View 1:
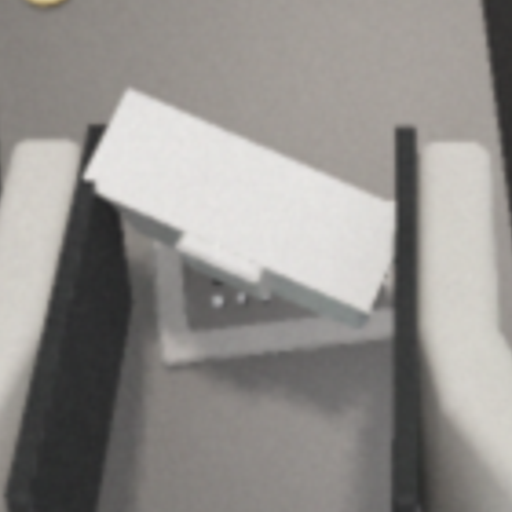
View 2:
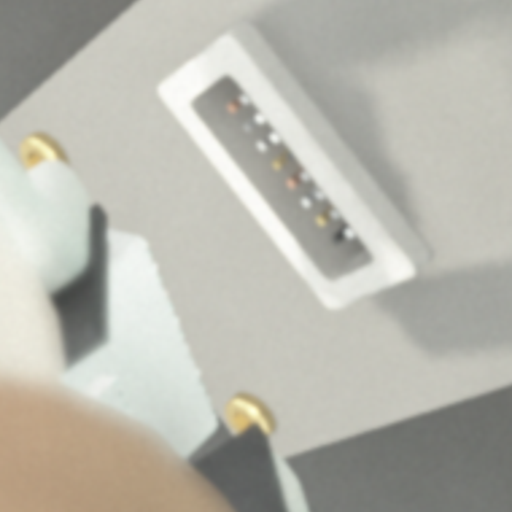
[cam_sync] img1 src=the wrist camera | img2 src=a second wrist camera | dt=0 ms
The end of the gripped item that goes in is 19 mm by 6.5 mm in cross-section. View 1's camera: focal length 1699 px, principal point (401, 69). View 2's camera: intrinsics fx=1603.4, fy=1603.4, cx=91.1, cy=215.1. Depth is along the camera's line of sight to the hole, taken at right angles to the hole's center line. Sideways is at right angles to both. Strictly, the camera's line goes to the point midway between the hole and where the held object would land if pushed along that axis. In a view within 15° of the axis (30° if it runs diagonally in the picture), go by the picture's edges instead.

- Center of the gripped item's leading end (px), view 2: (155, 325)

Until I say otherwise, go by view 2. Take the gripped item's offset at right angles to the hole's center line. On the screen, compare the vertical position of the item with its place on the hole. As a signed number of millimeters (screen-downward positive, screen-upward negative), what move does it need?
-2 mm

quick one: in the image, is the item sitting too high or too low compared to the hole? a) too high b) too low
b

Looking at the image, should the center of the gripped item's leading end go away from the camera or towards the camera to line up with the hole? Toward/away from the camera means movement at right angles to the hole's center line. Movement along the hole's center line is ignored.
Towards
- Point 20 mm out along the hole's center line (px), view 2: (126, 321)
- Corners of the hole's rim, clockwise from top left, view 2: (185, 102), (229, 71), (377, 260), (328, 284)
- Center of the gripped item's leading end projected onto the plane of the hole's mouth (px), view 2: (282, 205)
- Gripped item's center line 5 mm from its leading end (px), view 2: (112, 365)
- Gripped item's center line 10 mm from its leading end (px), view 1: (254, 218)

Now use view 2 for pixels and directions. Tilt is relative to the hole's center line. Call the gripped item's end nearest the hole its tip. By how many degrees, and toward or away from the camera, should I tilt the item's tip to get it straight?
4.3 degrees, away from the camera.
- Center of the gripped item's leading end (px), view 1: (264, 241)
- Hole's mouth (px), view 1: (298, 277)
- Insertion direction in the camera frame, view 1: [-0.04, 0.19, 0.98]
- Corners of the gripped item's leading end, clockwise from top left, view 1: (169, 152), (397, 253), (362, 333), (131, 230)
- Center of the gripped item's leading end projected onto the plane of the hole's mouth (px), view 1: (272, 259)

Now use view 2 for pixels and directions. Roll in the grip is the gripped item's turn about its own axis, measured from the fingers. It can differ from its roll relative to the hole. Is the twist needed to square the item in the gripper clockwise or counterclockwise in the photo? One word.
counterclockwise

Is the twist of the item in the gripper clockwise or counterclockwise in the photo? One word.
clockwise

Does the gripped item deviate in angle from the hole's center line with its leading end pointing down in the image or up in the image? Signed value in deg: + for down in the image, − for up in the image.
-0.4
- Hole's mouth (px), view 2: (280, 180)
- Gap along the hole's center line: 17 mm

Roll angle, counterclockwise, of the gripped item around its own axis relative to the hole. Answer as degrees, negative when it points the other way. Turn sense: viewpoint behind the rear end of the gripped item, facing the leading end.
-30.9

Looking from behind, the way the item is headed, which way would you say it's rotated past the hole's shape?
Clockwise.
